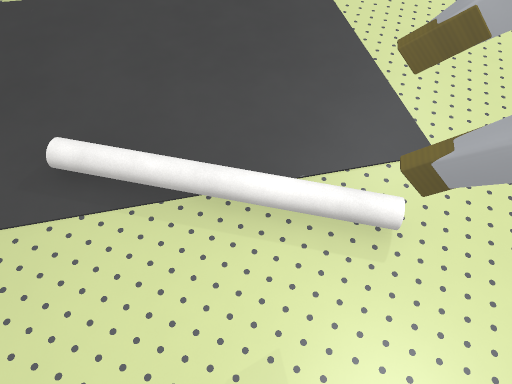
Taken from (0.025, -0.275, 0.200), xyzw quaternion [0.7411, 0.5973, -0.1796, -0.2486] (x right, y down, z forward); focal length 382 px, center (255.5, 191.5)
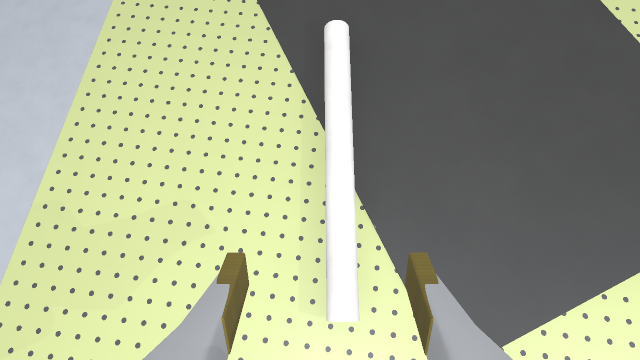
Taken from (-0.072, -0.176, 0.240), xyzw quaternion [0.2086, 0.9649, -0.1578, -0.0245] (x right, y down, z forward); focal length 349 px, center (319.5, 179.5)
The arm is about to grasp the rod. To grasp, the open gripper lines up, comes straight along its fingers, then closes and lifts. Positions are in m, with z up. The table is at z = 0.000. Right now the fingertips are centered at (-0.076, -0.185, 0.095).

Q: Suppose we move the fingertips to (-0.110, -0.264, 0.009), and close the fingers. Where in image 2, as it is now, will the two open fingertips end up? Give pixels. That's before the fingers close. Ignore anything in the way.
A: (280, 153) and (369, 153)

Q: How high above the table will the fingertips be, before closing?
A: 0.009 m

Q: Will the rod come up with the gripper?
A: Yes.
